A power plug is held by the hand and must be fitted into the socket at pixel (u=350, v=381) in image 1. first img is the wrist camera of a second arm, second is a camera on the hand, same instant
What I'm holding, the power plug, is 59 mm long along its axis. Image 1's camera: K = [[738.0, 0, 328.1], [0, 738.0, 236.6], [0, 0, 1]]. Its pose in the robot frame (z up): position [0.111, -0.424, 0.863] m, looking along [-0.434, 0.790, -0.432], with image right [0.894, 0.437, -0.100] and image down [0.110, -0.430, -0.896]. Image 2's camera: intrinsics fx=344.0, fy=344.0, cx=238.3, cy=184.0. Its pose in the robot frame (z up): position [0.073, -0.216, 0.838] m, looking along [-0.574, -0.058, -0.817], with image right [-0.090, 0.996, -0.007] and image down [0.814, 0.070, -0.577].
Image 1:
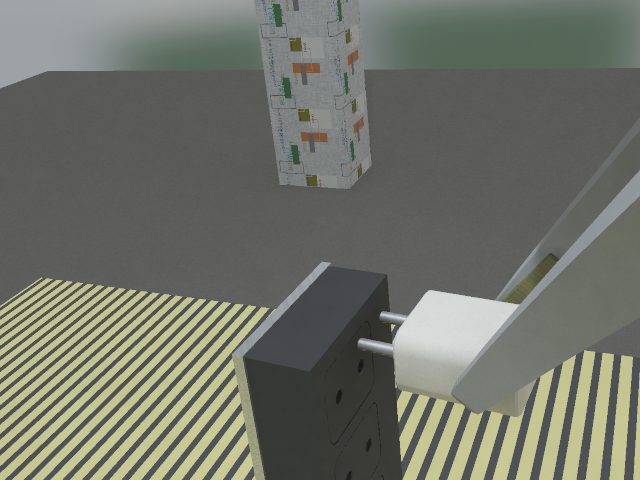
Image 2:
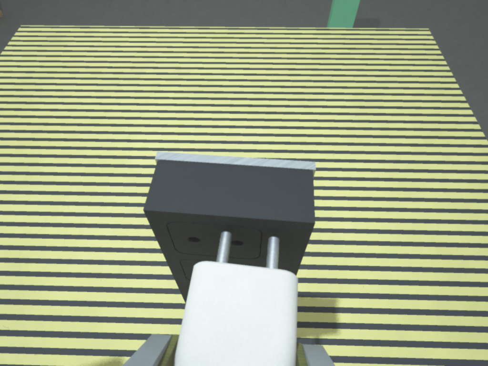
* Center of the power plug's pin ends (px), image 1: (370,329)
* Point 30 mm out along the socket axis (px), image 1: (430,398)
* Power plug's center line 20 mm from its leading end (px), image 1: (421,339)
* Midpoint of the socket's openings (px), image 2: (215,241)
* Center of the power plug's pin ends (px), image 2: (250,235)
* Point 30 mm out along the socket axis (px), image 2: (205,312)
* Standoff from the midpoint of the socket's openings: 2.3 mm
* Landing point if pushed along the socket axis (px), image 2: (250,230)
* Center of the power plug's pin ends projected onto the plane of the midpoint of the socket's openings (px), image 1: (364,328)
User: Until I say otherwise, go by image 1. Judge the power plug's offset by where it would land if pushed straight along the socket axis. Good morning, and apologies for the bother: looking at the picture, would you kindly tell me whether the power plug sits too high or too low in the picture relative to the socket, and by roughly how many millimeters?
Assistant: Too high, by 19.6 mm
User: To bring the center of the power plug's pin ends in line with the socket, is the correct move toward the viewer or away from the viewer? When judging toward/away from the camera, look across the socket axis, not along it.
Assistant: Toward
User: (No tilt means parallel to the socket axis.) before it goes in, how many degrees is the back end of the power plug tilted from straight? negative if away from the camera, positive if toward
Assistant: +2°
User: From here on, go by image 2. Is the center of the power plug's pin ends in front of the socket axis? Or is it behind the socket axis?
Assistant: In front
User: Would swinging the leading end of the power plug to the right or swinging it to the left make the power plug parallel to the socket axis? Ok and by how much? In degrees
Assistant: 2° left
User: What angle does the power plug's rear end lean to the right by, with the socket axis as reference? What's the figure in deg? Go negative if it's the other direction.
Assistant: -2
